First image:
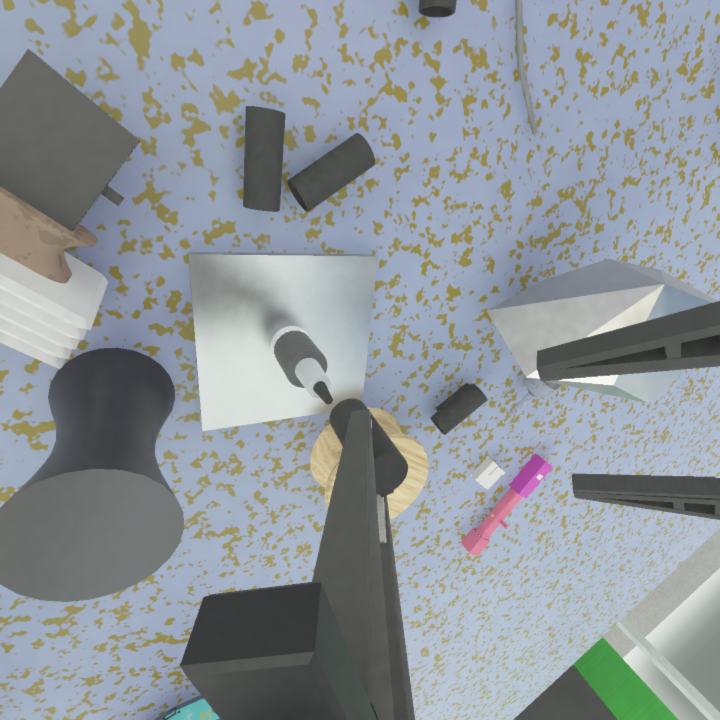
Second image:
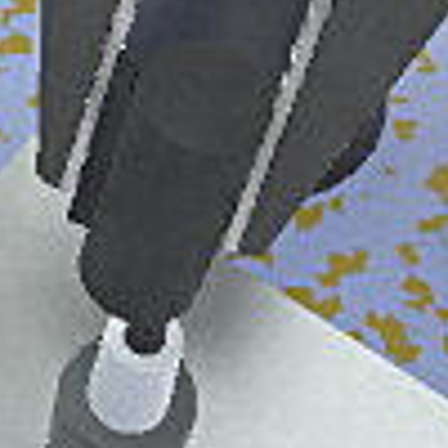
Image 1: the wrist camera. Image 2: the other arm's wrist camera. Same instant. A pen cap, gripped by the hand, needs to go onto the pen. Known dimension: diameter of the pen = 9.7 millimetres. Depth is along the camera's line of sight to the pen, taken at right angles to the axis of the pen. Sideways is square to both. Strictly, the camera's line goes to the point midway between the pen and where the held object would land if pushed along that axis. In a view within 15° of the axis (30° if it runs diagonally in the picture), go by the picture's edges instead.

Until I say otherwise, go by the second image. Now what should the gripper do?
Swing the pen cap's back end 3.4° left and 2.8° toward the camera, pivoting on its leading end. Move the pen cap 2.3 mm right and 3.0 mm away from the camera. Then push it straight on.
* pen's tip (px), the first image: (328,400)
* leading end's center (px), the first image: (348,415)
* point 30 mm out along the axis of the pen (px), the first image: (365,454)
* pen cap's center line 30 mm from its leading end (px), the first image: (384,472)
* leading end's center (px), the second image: (139,272)
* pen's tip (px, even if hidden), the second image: (156,294)
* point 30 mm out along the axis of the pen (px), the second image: (199,140)
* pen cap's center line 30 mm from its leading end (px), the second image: (203,100)
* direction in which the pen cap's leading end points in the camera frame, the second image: [-0.14, 0.63, 0.77]
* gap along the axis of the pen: 8.6 mm
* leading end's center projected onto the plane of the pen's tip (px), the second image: (128,311)
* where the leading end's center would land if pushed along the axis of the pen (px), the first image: (338,402)
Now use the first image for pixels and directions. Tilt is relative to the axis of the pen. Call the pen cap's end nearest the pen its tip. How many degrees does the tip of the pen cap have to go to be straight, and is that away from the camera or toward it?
4.0°, toward the camera
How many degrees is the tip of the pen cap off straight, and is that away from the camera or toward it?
4.0°, away from the camera
